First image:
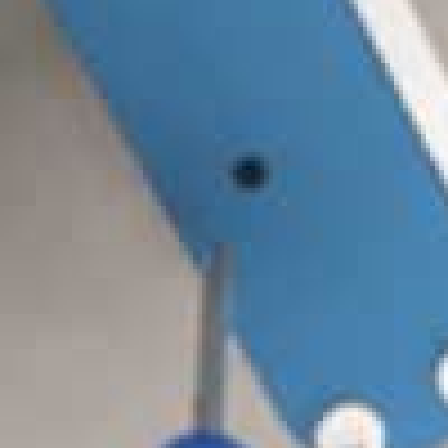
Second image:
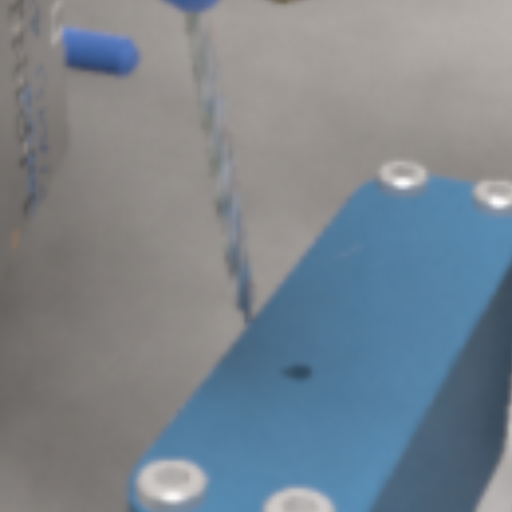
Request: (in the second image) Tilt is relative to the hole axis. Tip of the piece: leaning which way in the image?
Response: Right
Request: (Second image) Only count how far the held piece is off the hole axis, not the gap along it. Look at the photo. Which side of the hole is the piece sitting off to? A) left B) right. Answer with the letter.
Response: A
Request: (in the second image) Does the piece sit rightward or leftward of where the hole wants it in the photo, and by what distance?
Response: Leftward, 5.5 mm
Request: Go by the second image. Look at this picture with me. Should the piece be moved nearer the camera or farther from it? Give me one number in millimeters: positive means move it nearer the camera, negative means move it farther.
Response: -1.4 mm
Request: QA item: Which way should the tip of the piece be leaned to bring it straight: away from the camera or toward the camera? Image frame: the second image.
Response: The tip should be leaned 7.6° toward the camera.
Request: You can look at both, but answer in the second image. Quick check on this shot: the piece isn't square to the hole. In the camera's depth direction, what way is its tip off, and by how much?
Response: Away from the camera, 7.6°
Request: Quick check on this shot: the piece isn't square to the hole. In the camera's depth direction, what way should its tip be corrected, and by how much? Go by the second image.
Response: Toward the camera, 7.6°
